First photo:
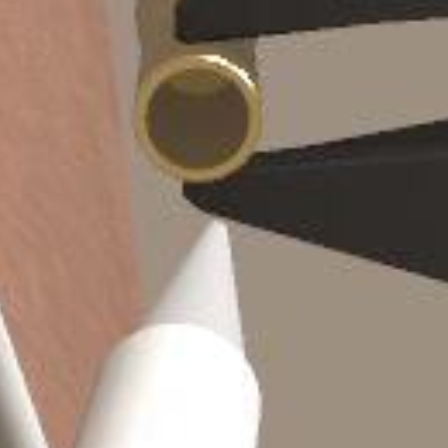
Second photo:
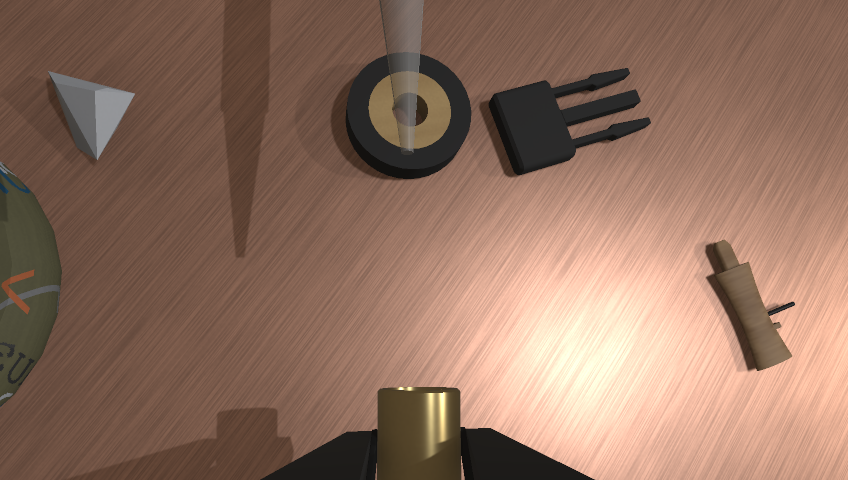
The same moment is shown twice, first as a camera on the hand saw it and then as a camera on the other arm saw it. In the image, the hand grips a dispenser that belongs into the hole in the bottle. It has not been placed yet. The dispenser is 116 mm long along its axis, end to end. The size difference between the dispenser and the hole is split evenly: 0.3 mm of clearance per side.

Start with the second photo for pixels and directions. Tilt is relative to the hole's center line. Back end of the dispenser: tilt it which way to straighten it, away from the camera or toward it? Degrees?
Toward the camera, 4°
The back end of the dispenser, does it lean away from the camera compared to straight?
Yes
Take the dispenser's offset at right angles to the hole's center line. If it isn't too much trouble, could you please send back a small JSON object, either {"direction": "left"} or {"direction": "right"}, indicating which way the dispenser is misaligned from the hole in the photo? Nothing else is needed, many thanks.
{"direction": "left"}
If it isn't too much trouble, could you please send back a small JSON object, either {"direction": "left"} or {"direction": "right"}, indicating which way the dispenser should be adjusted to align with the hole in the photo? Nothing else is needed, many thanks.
{"direction": "right"}
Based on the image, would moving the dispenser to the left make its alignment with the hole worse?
Yes
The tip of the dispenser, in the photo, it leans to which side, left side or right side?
right
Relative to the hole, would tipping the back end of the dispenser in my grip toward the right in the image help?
Yes
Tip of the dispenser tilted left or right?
Right
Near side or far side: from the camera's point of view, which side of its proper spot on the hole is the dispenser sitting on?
Near side
